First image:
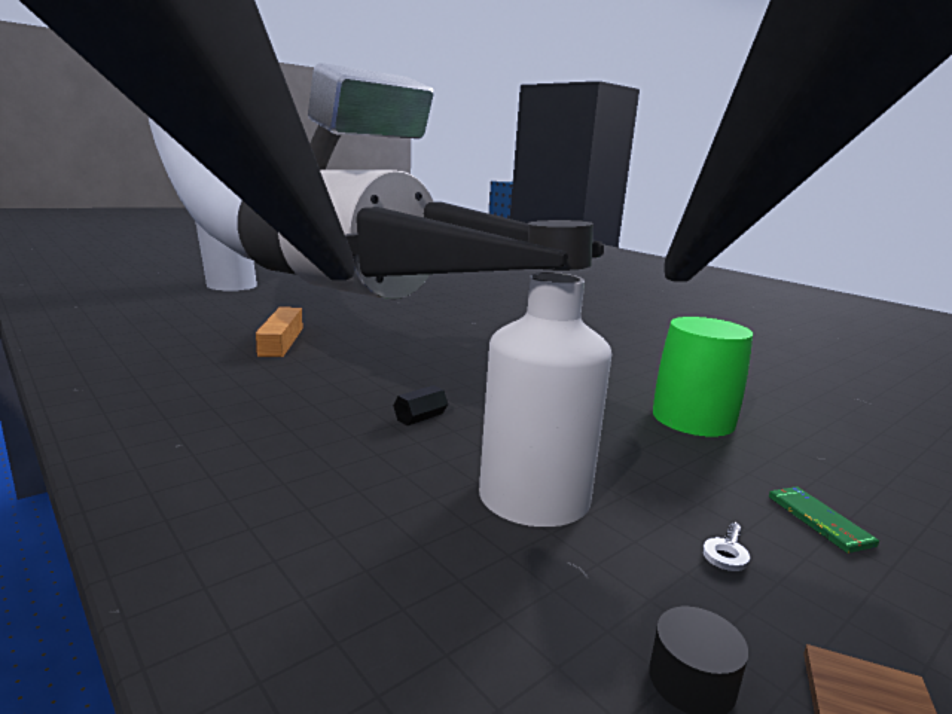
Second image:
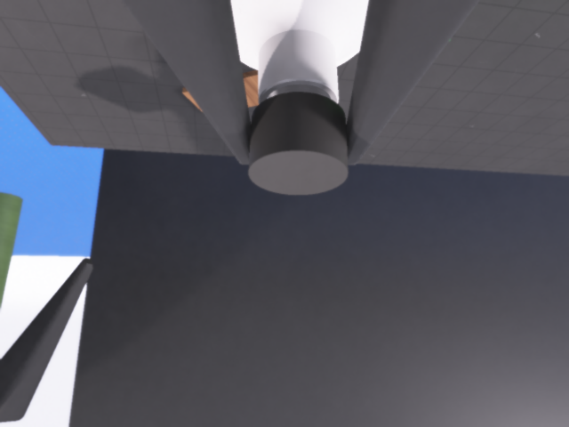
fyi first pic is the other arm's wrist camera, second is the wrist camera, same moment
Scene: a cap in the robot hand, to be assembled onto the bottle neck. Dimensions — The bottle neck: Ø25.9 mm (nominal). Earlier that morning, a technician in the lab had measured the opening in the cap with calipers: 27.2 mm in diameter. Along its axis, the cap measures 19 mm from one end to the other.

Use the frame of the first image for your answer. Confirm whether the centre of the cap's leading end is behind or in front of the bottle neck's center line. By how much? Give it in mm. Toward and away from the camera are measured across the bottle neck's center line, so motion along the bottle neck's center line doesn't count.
in front, 0.2 mm
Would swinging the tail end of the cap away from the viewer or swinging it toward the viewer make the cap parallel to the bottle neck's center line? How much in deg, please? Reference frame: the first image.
0°
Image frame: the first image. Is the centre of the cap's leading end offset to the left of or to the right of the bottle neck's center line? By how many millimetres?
right, 0.1 mm
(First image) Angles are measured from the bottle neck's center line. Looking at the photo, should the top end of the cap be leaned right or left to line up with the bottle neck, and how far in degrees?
Right, 4°
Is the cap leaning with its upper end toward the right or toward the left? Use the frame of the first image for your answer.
Its upper end is leaning toward the left.
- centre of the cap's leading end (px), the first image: (559, 265)
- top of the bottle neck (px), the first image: (557, 277)
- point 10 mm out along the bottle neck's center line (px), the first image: (559, 256)
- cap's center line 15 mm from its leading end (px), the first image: (560, 232)
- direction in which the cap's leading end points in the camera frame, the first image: [0.01, 0.95, 0.31]
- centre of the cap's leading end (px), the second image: (298, 120)
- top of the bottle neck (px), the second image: (298, 104)
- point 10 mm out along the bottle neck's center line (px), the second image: (299, 131)
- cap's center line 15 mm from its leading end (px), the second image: (298, 162)
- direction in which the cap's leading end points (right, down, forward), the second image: [0.02, -0.94, 0.35]
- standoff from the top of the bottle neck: 6.1 mm
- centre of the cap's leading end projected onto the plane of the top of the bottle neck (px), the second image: (297, 104)
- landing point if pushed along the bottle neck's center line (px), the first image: (557, 277)
